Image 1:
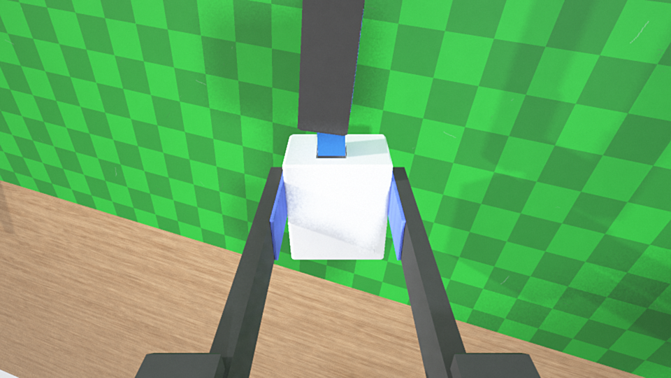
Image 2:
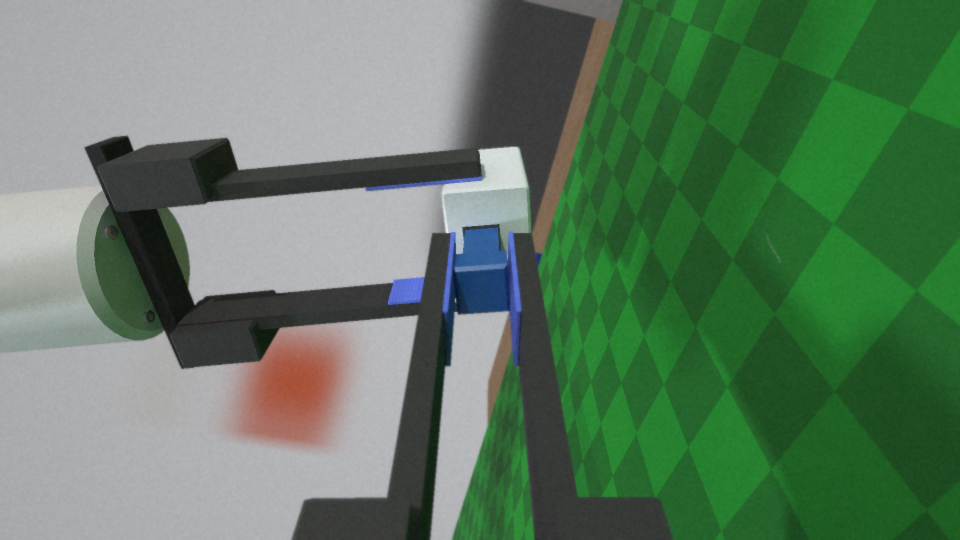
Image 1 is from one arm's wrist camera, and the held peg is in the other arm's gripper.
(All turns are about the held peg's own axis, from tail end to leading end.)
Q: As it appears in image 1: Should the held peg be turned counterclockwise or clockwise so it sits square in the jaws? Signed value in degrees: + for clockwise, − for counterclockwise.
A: 5
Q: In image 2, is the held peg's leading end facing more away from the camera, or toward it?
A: away
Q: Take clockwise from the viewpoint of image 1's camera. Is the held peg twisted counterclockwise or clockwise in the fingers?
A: counterclockwise
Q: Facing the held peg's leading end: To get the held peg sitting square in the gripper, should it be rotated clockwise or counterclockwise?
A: counterclockwise
